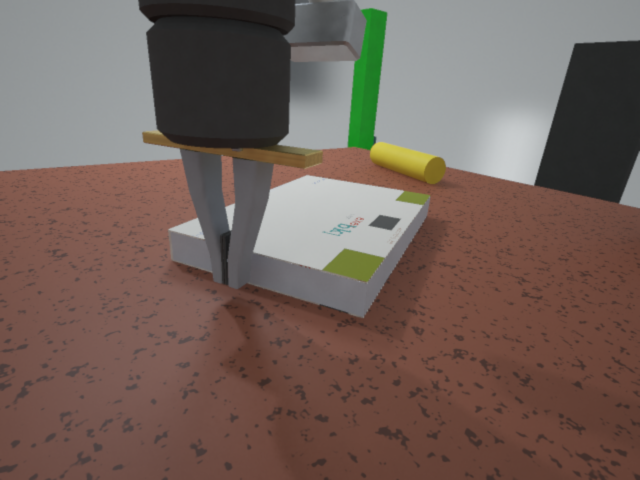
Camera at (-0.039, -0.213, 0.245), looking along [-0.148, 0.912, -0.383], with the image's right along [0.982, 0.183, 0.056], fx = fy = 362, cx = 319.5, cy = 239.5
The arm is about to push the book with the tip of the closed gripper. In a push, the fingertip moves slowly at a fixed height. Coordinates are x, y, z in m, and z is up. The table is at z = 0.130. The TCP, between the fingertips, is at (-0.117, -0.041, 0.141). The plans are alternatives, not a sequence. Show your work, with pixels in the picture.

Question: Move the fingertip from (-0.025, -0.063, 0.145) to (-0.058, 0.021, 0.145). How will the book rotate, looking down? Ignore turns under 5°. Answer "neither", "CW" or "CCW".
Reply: Center of mass: (325, 221)
Path: (394, 320) to (346, 245)
Looking along the push, its line passes 0.002 m right of the center of mass.
The fingertip meets that side 54° from head-on, so it slides along it, and the force ends up left of the center of mass.
That turns it clockwise.
Answer: CW

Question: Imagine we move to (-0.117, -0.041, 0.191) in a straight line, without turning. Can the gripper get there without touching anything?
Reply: Path of the gripper's tip: (231, 280) to (228, 195)
Height above the table: 0.011 m to 0.061 m
Nothing is in the way.
Answer: Yes

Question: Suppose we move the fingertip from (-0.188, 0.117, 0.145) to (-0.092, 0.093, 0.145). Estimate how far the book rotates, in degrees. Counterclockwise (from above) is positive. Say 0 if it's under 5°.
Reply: Center of mass: (325, 221)
Path: (228, 192) to (318, 210)
Looking along the push, its line passes 0.015 m left of the center of mass.
Pushing on the left turns it clockwise.
Answer: -10

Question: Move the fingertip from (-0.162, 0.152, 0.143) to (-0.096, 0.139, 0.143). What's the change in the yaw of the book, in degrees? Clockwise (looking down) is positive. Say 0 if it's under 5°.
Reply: Center of mass: (325, 221)
Path: (264, 188) to (322, 198)
Looking along the push, its line passes 0.060 m left of the center of mass.
Pushing on the left turns it clockwise.
Answer: 19

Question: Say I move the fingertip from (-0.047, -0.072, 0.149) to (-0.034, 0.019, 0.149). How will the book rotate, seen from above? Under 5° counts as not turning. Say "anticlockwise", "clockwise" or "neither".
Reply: Center of mass: (325, 221)
Path: (346, 317) to (381, 246)
Looking along the push, its line passes 0.056 m right of the center of mass.
Pushing on the right turns it counterclockwise.
Answer: anticlockwise

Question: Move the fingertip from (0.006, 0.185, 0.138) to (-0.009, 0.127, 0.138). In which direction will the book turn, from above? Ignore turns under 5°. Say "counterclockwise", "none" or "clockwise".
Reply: Center of mass: (325, 221)
Path: (421, 201) to (409, 216)
Looking along the push, its line passes 0.059 m left of the center of mass.
Pushing on the left turns it clockwise.
Answer: clockwise
